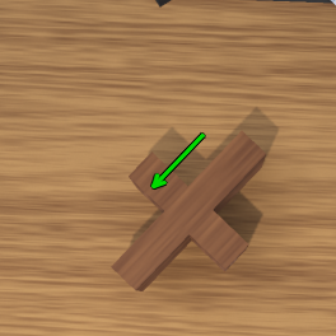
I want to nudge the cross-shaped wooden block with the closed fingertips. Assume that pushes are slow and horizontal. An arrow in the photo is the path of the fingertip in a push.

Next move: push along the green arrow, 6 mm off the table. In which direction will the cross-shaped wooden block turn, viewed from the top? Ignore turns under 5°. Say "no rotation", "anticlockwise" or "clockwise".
anticlockwise
